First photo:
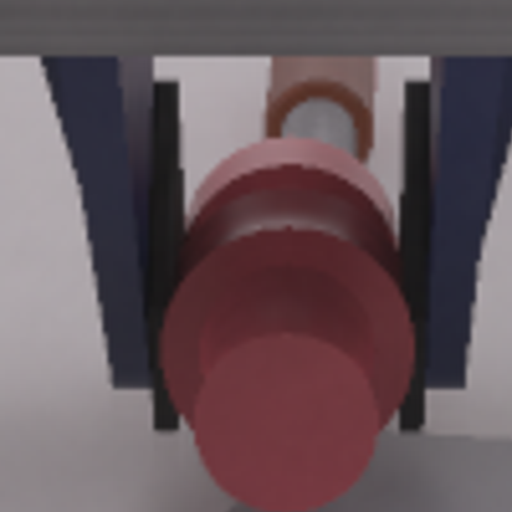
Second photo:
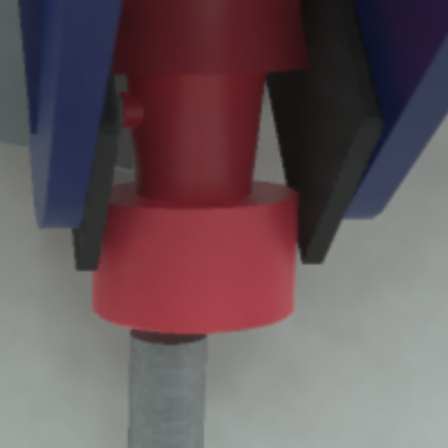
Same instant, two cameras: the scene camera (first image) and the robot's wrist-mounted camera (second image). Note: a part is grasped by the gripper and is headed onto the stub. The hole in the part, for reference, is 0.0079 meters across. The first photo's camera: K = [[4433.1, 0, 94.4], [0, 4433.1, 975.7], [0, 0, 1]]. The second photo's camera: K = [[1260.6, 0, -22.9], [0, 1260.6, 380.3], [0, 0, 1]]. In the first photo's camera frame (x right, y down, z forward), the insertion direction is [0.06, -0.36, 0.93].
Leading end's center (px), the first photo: (289, 244)
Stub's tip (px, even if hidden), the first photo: (312, 250)
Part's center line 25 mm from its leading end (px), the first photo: (288, 317)
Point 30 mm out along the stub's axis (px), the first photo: (308, 325)
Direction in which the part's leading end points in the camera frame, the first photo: [0.05, -0.39, 0.92]
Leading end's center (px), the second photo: (191, 308)
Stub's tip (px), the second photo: (168, 333)
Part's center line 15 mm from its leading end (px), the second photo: (194, 147)
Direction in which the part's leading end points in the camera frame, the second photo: [0.03, 0.96, 0.29]
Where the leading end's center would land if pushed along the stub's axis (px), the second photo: (190, 335)
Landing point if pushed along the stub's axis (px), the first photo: (290, 238)

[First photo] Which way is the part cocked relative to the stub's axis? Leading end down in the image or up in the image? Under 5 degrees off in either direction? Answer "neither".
neither

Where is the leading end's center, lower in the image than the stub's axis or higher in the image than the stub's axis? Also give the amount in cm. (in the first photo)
0.1 cm higher
